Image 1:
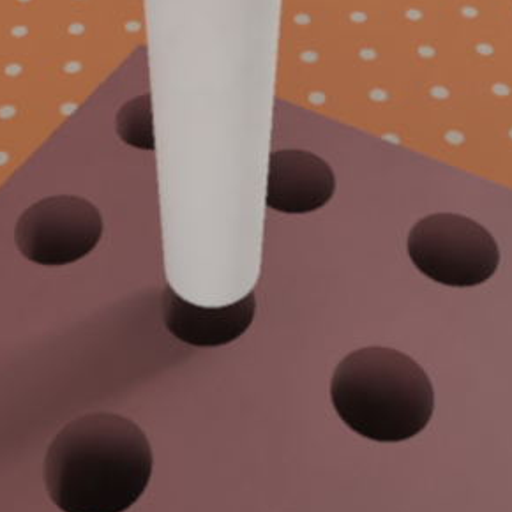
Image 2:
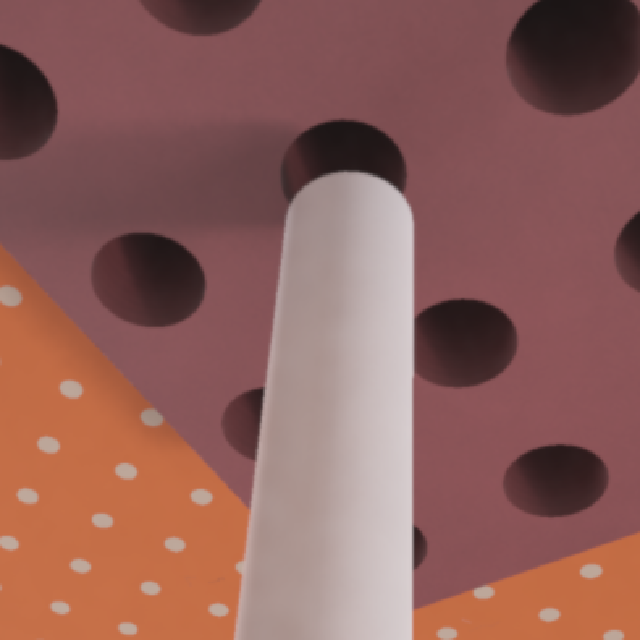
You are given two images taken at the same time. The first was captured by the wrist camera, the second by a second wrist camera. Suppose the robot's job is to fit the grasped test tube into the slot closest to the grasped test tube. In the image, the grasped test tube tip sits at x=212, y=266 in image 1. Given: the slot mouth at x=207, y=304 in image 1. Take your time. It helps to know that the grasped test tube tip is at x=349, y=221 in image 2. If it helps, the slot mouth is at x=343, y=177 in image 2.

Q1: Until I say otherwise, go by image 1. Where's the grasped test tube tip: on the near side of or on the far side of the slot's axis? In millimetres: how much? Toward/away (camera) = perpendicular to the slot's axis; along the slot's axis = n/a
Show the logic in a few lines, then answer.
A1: Image 1: tip at x=212, y=266, slot at x=207, y=304
Image 2: tip at x=349, y=221, slot at x=343, y=177
Let g be the gap along the axis, d the offset away from image 1's camera, and s the offset to the right in image 1
s ≈ 1.0 mm
In image 1 it looks 6.9 mm out along the axis: 0.54 g + 0.84 d = 6.9
In image 2 it looks 6.1 mm out along the axis: 0.51 g - 0.78 d + 0.35 s = 6.1
Solving: g = 12.0 mm, d = 0.5 mm
Answer: far side, 0.5 mm
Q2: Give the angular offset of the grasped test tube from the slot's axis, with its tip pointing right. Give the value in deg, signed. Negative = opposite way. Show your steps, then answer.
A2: Tip at x=212, y=266
50 mm back along its center line: x=212, y=85
If it were straight, that would be at x=207, y=70
The difference has a component of 4.1 px right
At about 6.86 px/mm, that's 4.1 / 6.86 = 0.6 mm
Its back end leans asin(0.6 / 50) = 1° that way, so its tip points left
Answer: -1
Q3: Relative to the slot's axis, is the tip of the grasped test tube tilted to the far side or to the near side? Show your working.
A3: Tip at x=212, y=266
50 mm back along its center line: x=212, y=85
If it were straight, that would be at x=207, y=70
The difference has a component of 13.9 px to the near side
At about 4.69 px/mm, that's 13.9 / 4.69 = 3.0 mm
Its back end leans asin(3.0 / 50) = 3° that way, so its tip points to the far side
Answer: far side
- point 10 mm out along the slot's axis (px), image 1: x=207, y=275
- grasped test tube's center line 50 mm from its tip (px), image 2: x=332, y=489
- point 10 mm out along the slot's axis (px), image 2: x=341, y=213
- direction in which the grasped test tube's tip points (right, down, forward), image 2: [0.09, -0.72, 0.69]
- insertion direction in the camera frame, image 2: [0.07, -0.67, 0.73]
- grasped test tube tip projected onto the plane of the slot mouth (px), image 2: x=351, y=176
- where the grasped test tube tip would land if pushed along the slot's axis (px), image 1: x=213, y=301
